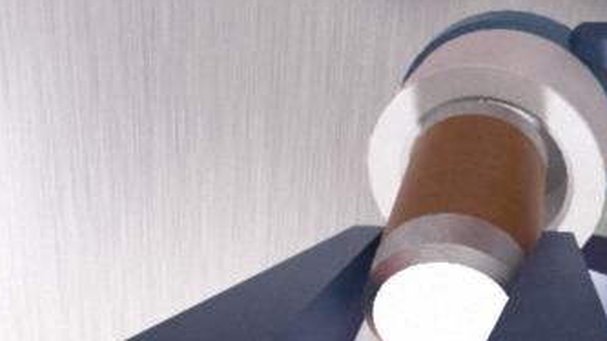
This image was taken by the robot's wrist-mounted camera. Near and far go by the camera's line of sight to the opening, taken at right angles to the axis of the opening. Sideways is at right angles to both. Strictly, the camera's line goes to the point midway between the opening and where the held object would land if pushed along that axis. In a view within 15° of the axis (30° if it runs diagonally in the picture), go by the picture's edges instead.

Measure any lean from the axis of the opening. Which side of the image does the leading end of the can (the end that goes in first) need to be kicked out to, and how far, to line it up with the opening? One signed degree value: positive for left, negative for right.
-8°

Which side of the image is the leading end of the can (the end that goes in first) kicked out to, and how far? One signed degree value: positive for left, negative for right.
8°

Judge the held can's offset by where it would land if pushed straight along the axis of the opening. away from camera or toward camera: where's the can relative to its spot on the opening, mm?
toward camera, 5.1 mm

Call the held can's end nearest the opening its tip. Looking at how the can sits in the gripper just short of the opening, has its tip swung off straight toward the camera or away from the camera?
Its tip has swung 3° toward the camera.

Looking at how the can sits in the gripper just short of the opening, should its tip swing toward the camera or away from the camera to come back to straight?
Its tip should swing 3° away from the camera.

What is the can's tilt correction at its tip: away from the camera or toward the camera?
The tip needs 3° away from the camera.

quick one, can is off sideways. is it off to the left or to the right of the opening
to the left

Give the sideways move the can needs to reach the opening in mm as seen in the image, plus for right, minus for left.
+2.7 mm

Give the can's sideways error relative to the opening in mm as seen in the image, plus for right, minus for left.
-2.7 mm
